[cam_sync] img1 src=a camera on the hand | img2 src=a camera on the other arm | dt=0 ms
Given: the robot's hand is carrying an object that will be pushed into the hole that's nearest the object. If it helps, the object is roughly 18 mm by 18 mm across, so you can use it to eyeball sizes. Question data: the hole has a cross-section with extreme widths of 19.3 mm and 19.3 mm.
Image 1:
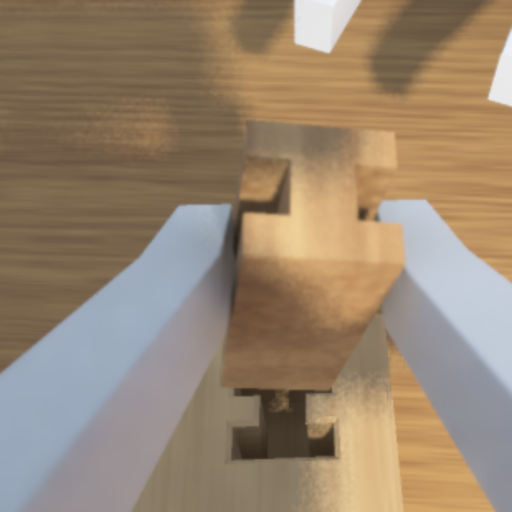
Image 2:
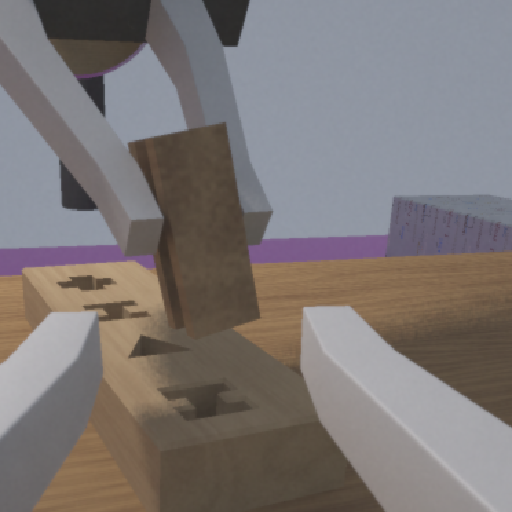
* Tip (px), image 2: [213, 322]
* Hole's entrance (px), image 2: [206, 397]
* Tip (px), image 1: [275, 337]
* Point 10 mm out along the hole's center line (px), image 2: [208, 363]
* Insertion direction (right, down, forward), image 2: [-0.04, 0.93, 0.37]
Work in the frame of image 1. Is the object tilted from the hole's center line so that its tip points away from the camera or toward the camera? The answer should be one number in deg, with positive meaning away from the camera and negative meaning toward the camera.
9
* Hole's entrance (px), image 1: [282, 407]
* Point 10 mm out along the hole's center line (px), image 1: [279, 384]
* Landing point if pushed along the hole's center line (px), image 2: [210, 402]
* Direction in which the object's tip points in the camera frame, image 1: [-0.17, 0.45, 0.87]
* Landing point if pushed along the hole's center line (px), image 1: [283, 394]
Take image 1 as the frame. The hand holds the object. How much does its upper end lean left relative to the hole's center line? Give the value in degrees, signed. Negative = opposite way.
-10
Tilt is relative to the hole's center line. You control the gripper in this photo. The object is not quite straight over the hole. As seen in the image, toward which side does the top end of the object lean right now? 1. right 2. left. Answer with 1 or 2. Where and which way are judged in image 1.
1
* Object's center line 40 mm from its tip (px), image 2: [180, 161]
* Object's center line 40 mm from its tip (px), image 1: [314, 218]
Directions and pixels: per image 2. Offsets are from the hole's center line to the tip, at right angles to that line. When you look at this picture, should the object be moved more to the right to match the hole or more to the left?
left
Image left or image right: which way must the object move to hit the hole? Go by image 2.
Image left
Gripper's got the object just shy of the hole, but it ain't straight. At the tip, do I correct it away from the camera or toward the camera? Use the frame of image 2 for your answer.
Away
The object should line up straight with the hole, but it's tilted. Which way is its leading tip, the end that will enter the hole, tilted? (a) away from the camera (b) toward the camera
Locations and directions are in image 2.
b
